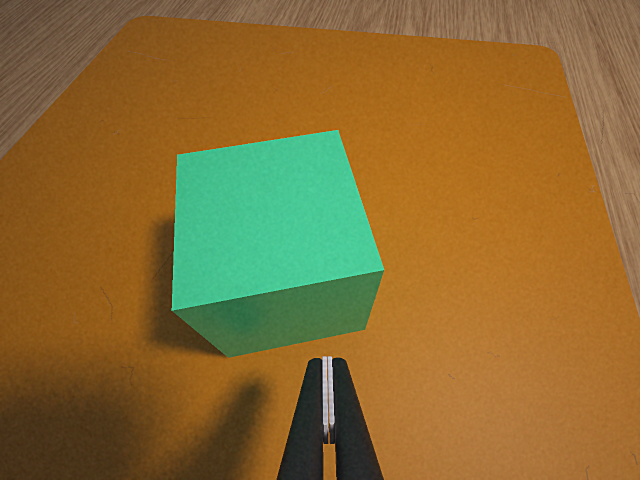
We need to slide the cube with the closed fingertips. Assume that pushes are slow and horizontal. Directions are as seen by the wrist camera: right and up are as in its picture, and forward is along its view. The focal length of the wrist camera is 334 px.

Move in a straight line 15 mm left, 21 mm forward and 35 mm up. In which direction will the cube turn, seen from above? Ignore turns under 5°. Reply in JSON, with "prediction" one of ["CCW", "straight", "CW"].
{"prediction": "straight"}

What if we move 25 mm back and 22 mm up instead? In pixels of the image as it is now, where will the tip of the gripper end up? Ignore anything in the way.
[330, 304]

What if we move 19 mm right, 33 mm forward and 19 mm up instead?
[375, 280]

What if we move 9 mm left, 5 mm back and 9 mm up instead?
[293, 338]

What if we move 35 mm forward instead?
[325, 331]
